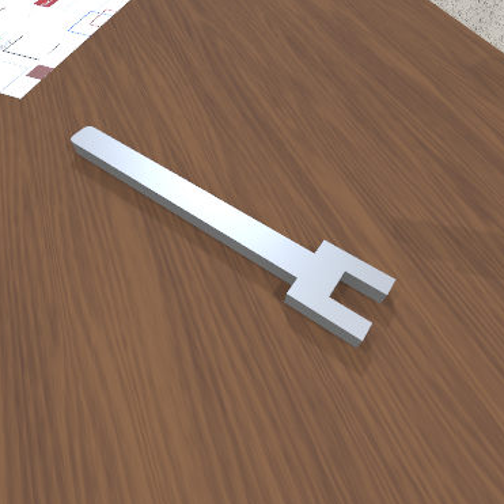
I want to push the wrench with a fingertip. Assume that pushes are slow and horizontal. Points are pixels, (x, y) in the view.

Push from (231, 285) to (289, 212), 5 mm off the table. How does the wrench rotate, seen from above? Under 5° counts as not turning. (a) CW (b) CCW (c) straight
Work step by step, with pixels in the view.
In the view, it goes mostly up.
The center of mass is at (220, 220).
The push's line passes right of the center of mass.
Pushing up, right of the center of mass, turns it counterclockwise.
Answer: b
